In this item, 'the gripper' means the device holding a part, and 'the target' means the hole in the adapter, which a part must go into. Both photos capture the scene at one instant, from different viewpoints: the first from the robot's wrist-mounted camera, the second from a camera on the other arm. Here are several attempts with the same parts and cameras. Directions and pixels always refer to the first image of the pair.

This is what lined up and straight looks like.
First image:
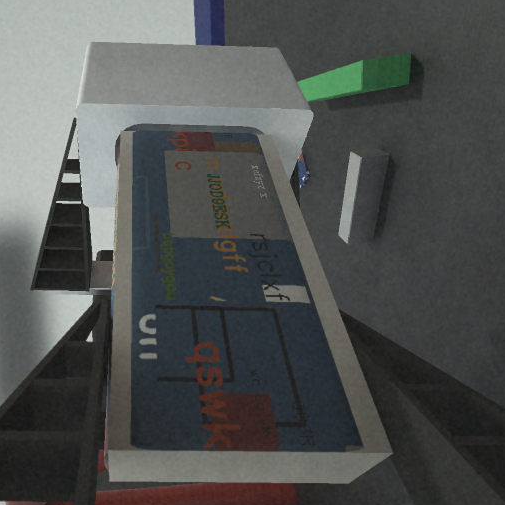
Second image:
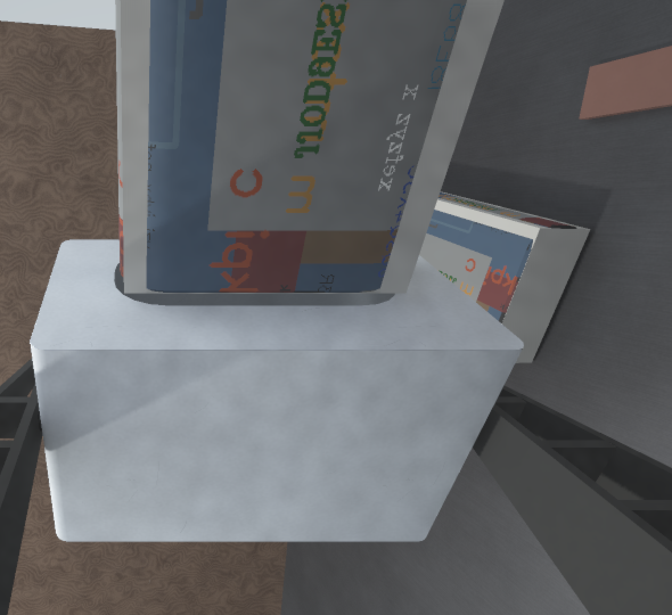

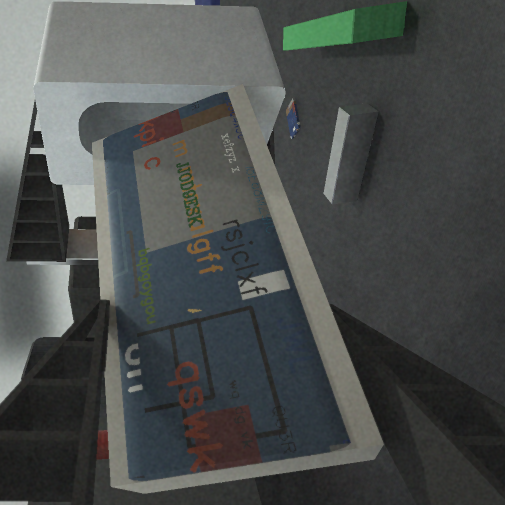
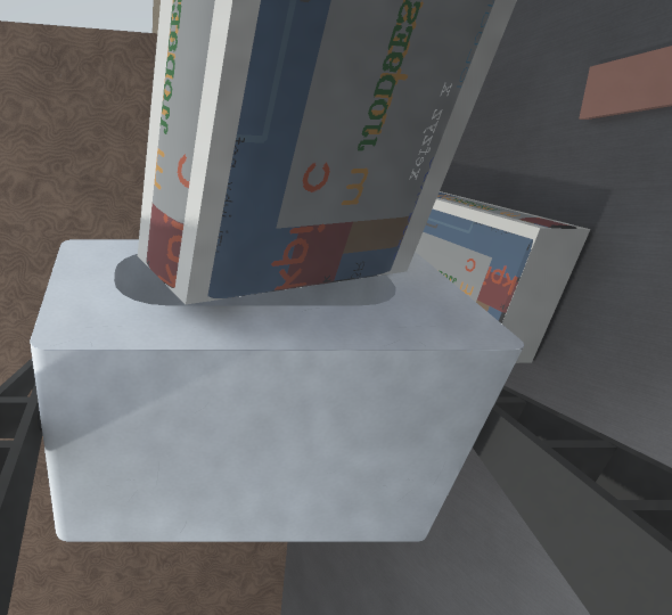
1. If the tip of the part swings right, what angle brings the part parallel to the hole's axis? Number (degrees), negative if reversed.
5
